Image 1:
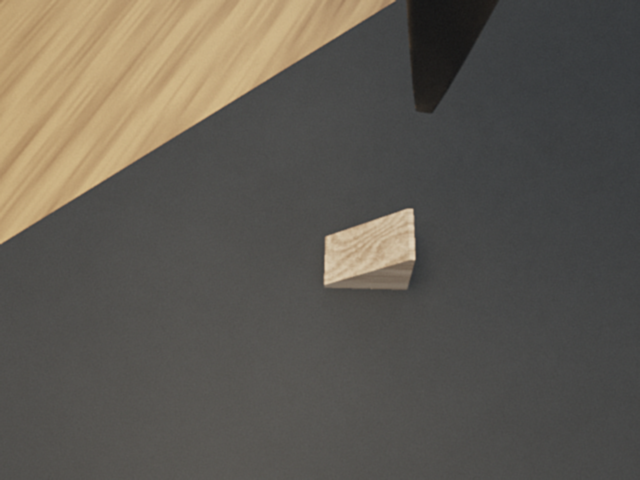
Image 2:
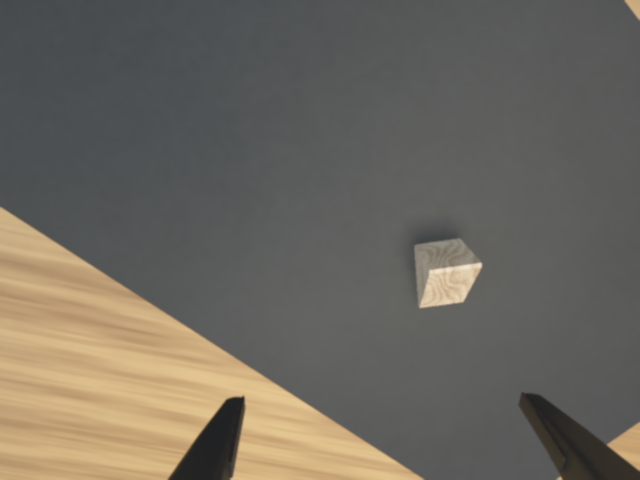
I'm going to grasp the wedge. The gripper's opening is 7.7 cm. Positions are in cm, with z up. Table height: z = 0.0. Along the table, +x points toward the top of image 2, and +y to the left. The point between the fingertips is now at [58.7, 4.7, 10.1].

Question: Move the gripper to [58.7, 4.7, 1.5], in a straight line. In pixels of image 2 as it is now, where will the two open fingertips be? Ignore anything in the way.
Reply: [270, 266] and [434, 265]

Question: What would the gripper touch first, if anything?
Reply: The wedge
